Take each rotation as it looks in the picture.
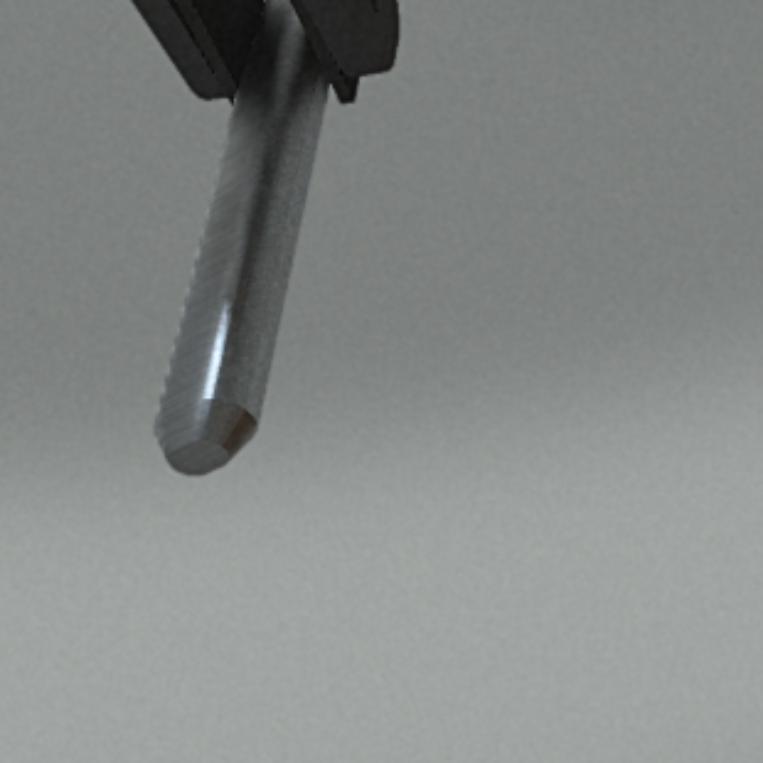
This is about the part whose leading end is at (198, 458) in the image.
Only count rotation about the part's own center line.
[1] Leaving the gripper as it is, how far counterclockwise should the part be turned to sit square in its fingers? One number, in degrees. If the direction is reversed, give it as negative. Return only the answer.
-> -24
